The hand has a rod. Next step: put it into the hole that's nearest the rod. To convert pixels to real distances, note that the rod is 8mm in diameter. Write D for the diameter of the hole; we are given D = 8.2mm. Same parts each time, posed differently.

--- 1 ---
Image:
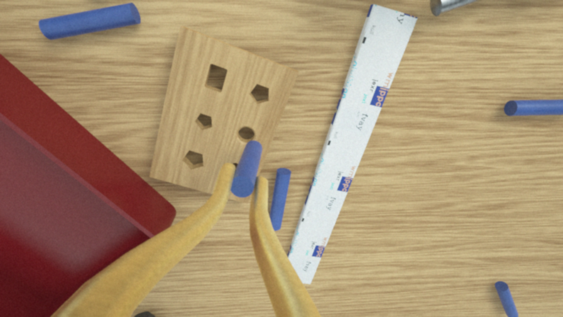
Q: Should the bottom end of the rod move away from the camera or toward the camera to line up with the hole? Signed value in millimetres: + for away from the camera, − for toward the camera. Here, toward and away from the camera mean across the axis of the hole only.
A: -1.3

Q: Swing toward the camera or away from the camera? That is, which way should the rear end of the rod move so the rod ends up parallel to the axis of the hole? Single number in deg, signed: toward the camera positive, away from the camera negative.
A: -3

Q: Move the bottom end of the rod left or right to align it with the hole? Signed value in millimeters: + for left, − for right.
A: 4.3
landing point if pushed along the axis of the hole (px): (254, 139)

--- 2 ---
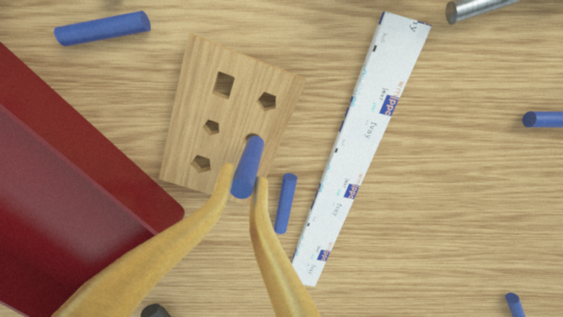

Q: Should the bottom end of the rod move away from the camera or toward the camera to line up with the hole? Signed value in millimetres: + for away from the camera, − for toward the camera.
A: 4.2

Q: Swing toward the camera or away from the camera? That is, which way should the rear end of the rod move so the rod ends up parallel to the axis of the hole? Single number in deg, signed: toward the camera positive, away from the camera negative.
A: -1

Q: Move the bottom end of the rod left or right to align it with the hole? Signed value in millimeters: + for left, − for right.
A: 1.6
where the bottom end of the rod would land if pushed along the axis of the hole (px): (257, 134)

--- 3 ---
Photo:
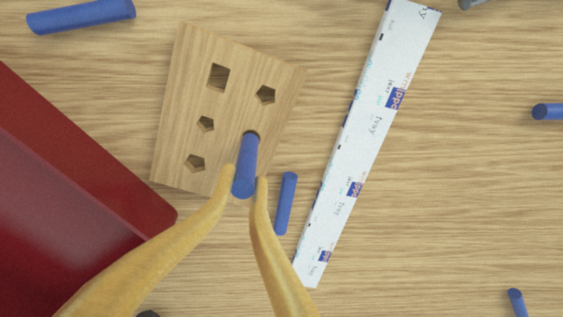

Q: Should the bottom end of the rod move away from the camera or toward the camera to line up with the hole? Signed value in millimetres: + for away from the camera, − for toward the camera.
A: 0.0

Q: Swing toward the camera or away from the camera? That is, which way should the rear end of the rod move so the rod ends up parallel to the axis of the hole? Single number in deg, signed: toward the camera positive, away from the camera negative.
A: 0

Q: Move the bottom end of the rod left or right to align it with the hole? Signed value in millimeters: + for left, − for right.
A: 0.0
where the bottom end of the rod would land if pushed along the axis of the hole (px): (250, 138)

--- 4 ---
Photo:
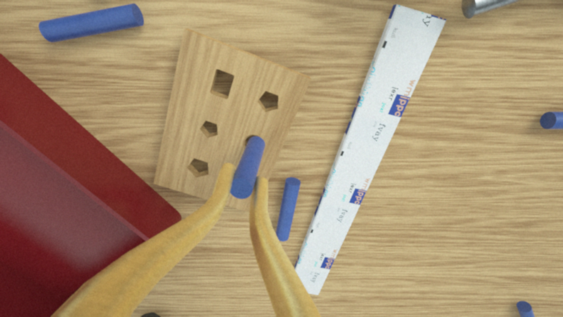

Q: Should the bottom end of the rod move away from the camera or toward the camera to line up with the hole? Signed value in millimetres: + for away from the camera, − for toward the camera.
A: 1.5

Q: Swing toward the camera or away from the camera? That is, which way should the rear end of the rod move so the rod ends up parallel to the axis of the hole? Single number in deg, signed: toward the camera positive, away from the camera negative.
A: -1

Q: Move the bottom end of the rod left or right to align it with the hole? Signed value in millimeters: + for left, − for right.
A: 1.4
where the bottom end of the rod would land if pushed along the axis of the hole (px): (256, 142)

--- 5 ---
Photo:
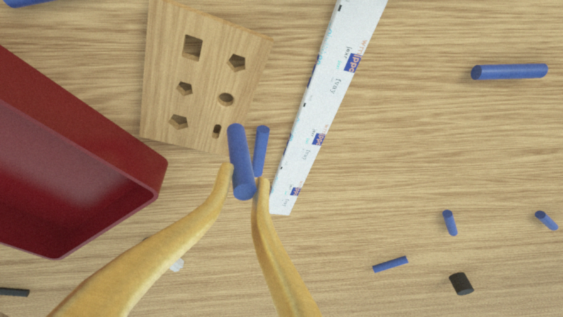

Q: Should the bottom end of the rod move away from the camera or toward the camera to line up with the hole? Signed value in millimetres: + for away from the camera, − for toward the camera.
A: 4.2

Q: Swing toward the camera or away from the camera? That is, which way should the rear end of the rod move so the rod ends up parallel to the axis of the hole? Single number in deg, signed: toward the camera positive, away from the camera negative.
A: -5

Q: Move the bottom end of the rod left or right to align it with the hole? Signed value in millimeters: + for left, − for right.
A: 5.9
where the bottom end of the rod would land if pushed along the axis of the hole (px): (237, 95)
